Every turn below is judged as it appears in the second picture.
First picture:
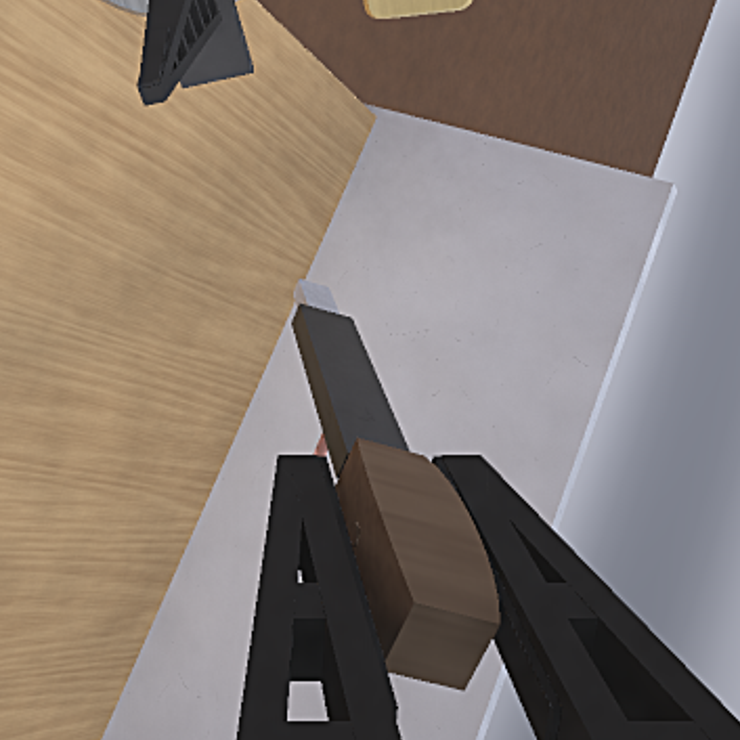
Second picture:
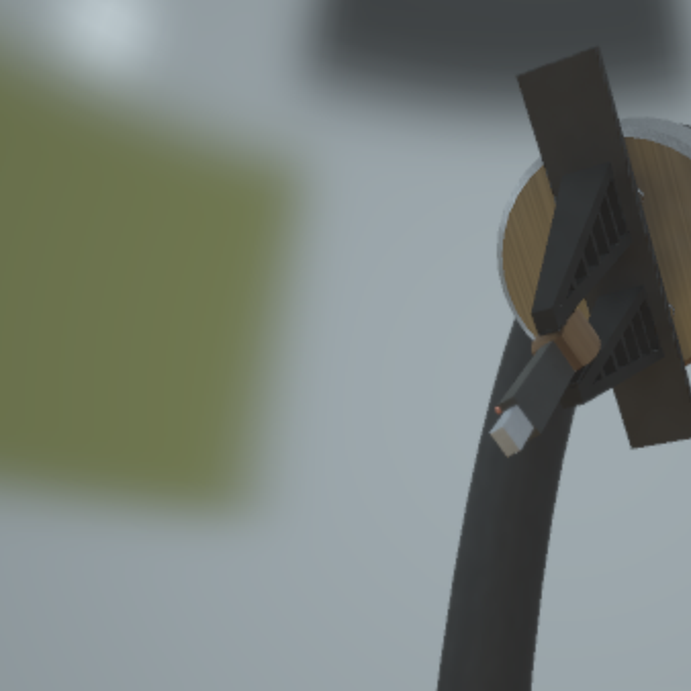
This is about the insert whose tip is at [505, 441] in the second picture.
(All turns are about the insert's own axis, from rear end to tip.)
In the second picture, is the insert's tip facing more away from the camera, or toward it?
toward
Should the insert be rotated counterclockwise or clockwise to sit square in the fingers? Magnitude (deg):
clockwise, 17°
